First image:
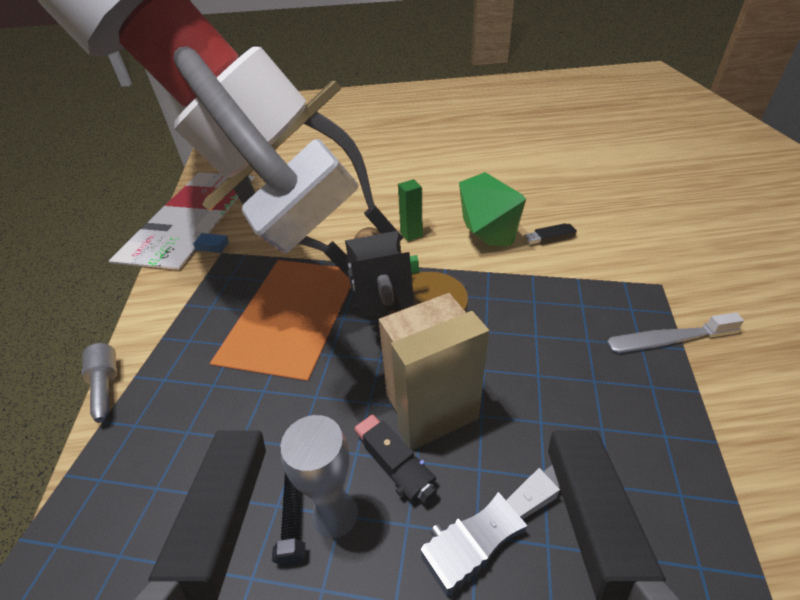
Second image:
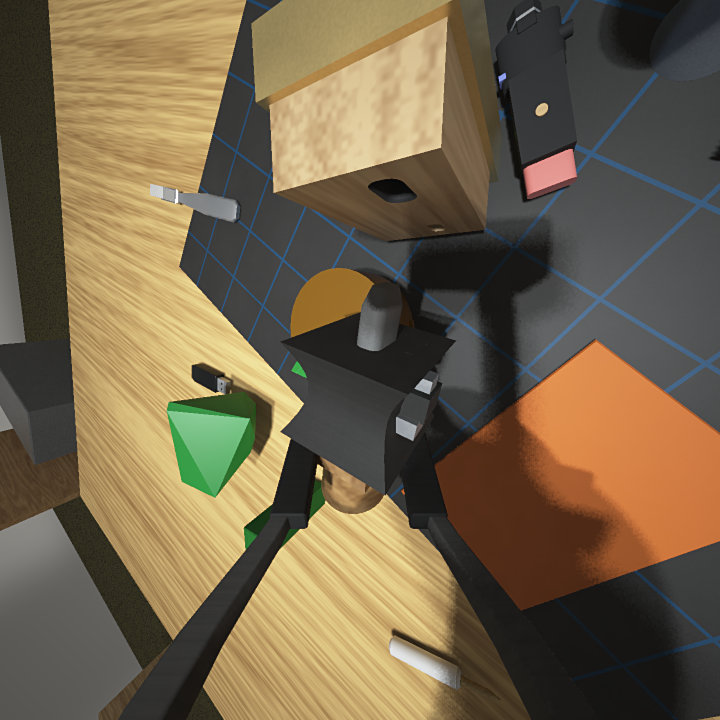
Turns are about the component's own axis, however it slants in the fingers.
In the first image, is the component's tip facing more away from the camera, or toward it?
toward
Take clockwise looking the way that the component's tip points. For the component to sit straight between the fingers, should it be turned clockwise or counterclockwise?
clockwise
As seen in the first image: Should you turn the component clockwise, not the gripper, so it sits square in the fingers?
no
